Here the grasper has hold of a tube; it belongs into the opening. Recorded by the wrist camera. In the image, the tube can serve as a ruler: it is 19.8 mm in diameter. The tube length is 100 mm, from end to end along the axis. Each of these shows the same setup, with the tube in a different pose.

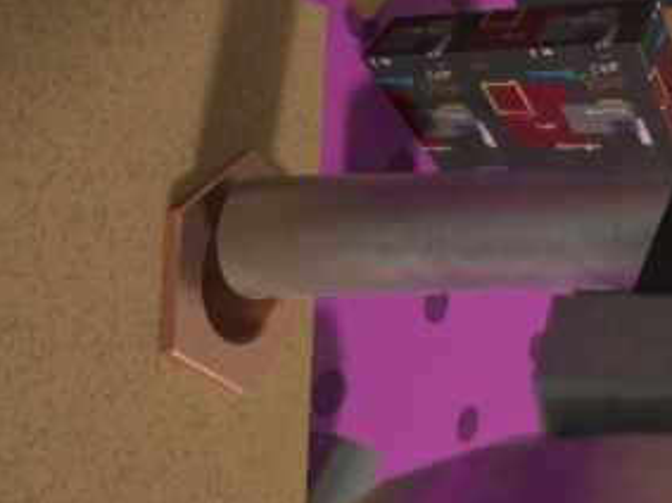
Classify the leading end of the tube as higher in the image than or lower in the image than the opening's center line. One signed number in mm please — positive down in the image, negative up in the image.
-5.4
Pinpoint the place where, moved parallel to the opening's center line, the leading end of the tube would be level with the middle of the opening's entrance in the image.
x=235, y=236
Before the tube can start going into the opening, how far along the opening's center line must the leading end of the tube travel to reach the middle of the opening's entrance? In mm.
3.7 mm

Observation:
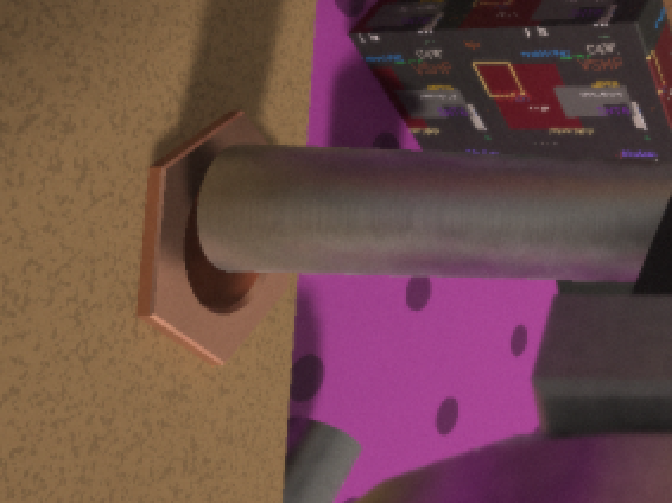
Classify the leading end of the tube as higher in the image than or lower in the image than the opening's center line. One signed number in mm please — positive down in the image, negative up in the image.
-4.6
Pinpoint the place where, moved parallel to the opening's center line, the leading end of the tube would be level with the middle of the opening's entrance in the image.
x=218, y=206
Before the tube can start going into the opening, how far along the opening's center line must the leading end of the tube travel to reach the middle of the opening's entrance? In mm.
2.9 mm
